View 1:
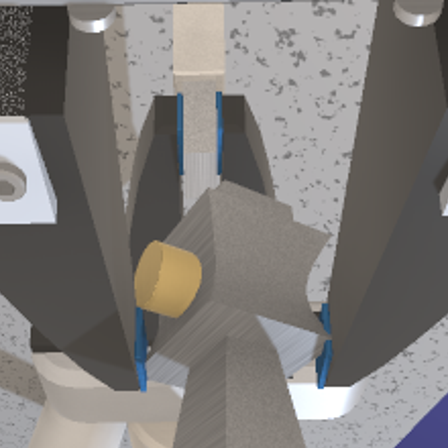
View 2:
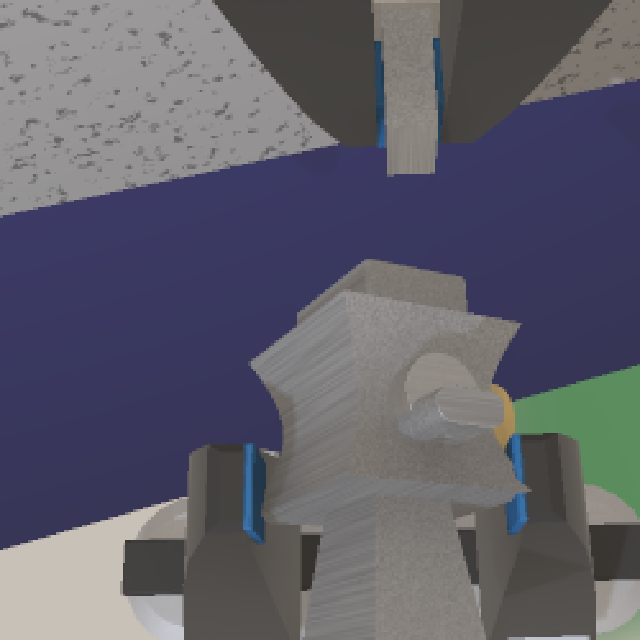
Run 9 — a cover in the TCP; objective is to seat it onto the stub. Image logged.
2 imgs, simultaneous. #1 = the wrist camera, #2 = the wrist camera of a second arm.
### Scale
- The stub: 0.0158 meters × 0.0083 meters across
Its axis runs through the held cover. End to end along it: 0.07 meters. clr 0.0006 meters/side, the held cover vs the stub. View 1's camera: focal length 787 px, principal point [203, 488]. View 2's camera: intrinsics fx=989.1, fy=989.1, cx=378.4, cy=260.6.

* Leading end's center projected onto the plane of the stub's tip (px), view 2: [374, 177]

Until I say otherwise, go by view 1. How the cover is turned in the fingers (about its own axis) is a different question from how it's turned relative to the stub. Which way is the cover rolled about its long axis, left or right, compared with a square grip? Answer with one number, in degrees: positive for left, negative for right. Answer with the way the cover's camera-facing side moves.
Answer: -30
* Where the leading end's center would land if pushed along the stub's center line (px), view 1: [226, 150]
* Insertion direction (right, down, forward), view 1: [-0.01, -0.94, 0.35]

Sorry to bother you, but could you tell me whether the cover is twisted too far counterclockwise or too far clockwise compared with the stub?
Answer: Clockwise

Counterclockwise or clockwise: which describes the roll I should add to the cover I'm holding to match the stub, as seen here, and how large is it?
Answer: Counterclockwise, 30°.
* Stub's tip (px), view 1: [200, 176]
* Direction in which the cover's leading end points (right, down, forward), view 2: [-0.03, -0.91, 0.42]

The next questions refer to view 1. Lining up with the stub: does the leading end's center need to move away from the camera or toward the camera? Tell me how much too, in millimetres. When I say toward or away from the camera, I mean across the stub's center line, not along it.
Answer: Away, 8.6 mm

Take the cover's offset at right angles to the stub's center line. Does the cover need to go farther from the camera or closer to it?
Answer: Farther from the camera, by 8.6 mm.
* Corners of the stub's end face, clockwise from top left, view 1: [182, 153], [217, 152], [217, 198], [185, 198]
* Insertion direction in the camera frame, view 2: [-0.03, -0.92, 0.40]
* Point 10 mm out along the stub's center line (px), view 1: [201, 208]
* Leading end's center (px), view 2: [377, 296]
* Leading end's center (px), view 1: [228, 226]
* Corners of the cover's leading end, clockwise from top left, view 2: [293, 314], [366, 256], [468, 277], [387, 330]
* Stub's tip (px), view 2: [411, 151]

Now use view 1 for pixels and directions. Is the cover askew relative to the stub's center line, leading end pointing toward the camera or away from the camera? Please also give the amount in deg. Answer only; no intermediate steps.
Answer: Toward, 1°
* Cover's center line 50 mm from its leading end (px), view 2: [389, 615]

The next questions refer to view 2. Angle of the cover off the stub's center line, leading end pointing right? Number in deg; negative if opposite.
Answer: 0

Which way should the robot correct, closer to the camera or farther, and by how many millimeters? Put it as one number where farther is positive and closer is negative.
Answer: -8.6 mm

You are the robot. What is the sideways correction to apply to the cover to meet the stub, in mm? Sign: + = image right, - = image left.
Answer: +6.6 mm

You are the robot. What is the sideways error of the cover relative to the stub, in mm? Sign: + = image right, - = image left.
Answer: -6.6 mm
